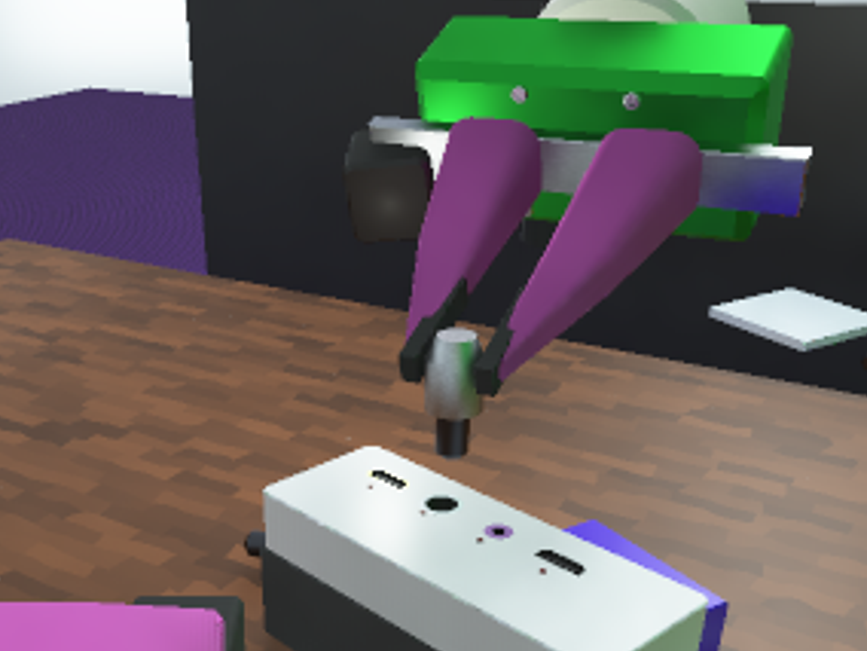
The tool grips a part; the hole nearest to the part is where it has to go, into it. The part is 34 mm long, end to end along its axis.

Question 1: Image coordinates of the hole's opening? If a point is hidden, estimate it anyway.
[441, 504]

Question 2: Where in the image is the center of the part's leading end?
[451, 454]

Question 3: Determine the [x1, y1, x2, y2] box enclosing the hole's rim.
[424, 496, 458, 512]

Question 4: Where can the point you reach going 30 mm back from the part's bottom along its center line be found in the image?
[456, 350]

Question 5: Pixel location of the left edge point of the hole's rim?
[424, 503]

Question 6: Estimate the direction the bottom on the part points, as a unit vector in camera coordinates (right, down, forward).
[0.02, 0.84, 0.55]

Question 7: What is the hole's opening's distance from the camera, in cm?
31.3 cm

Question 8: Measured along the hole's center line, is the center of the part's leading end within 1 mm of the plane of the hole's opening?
no

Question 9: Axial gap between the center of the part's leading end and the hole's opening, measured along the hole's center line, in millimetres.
16.0 mm

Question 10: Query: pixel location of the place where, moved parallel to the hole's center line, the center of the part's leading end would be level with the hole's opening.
[448, 505]
